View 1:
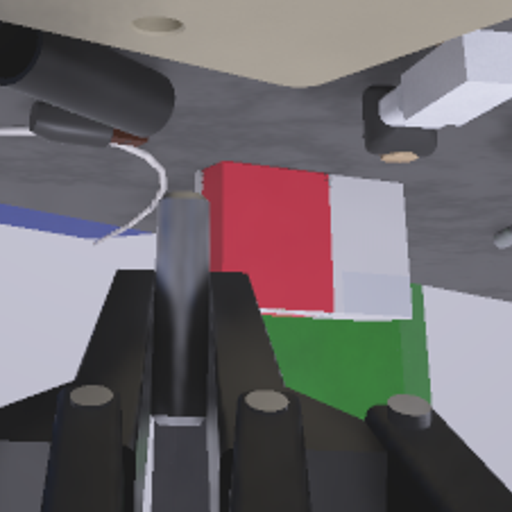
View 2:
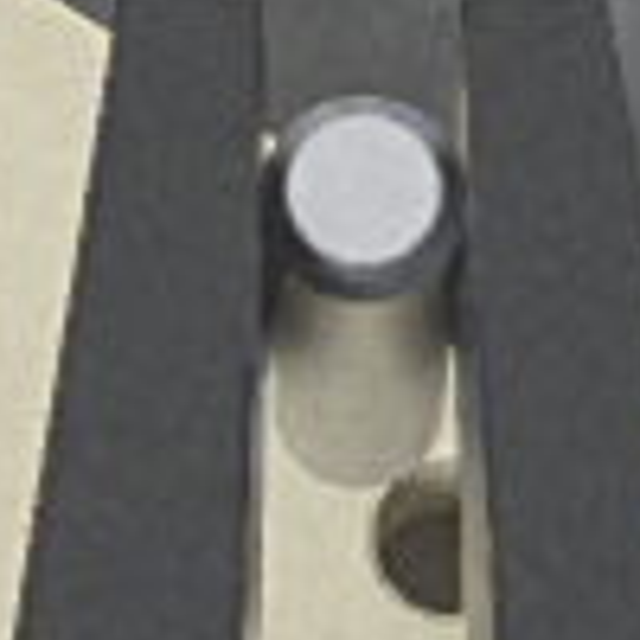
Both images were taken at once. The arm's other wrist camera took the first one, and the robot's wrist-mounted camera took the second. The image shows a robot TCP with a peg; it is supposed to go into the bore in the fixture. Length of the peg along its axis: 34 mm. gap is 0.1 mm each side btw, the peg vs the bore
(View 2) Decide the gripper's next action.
Shift the peg 5.5 mm right. Then guide it straight in.
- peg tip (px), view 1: [184, 194]
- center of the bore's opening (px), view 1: [157, 26]
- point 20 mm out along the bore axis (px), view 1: [152, 137]
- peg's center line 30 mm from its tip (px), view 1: [179, 396]
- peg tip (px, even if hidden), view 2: [358, 406]
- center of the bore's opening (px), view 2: [449, 532]
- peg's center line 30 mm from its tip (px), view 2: [363, 218]
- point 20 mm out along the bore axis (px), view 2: [461, 447]
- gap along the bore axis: 29.5 mm
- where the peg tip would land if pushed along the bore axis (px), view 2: [355, 538]
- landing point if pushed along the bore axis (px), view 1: [188, 27]
